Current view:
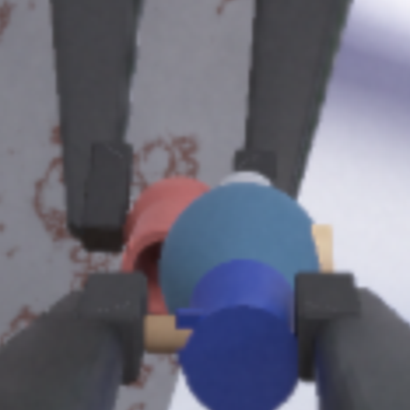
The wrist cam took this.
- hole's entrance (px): (165, 273)
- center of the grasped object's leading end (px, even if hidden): (245, 203)
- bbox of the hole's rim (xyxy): [132, 240, 199, 305]
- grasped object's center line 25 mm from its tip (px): (244, 246)
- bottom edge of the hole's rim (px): (166, 305)
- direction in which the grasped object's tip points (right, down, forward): [0.02, -0.21, 0.98]
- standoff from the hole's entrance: 0.7 mm
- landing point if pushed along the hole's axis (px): (245, 202)

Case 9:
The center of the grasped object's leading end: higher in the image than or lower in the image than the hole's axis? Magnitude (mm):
10.1 mm higher

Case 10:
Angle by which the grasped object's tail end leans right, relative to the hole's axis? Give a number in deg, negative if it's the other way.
1

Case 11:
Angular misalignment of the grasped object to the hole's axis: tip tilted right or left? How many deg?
1 deg left

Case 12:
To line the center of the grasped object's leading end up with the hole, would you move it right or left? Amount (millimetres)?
11.0 mm left

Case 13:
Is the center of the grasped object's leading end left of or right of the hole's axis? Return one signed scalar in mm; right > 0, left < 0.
11.0
